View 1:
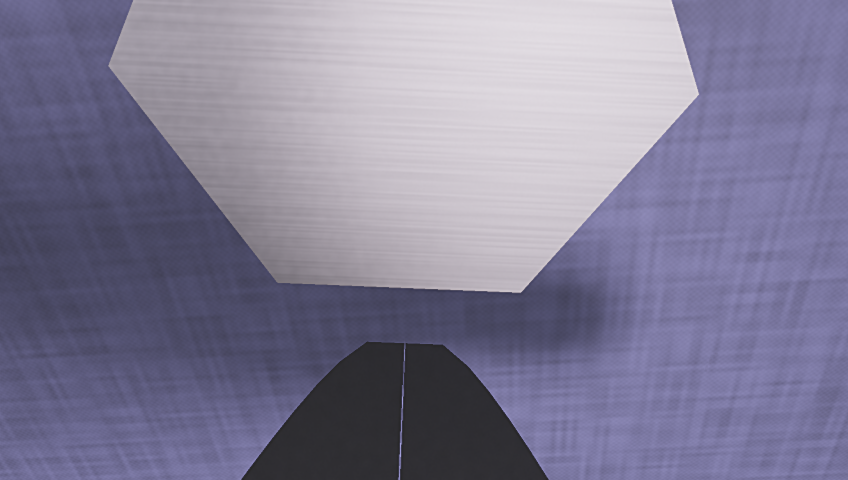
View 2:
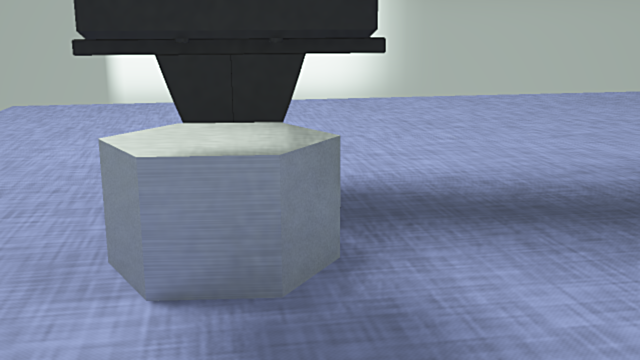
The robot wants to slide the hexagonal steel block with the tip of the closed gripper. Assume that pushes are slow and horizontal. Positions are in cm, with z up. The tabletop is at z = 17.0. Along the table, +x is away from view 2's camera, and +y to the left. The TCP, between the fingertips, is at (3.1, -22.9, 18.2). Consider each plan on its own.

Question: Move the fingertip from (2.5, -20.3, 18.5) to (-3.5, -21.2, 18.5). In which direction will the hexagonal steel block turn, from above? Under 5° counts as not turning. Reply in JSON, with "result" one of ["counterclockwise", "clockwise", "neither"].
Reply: {"result": "counterclockwise"}

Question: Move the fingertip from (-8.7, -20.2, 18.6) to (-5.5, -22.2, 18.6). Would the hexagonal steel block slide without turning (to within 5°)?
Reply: Yes.

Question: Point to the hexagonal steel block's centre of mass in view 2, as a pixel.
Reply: (222, 199)

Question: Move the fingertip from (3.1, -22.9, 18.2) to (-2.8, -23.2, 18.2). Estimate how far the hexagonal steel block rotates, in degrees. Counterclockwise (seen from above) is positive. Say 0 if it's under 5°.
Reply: 0

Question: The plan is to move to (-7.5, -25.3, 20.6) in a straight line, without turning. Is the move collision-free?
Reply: No.

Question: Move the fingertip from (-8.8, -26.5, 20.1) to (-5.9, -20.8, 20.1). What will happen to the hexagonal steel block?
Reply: It slides, and turns clockwise by about 20° (seen from above).

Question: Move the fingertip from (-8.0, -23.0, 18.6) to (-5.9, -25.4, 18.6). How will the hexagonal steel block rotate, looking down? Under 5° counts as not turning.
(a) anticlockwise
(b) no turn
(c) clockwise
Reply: a

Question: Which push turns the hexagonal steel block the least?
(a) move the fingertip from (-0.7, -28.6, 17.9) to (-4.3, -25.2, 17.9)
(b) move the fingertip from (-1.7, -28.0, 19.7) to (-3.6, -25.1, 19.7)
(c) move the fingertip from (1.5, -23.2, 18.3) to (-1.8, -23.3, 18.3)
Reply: (c)

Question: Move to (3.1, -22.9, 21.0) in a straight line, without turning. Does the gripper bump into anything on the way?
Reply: No

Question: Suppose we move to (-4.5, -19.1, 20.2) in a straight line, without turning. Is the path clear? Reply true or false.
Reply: false
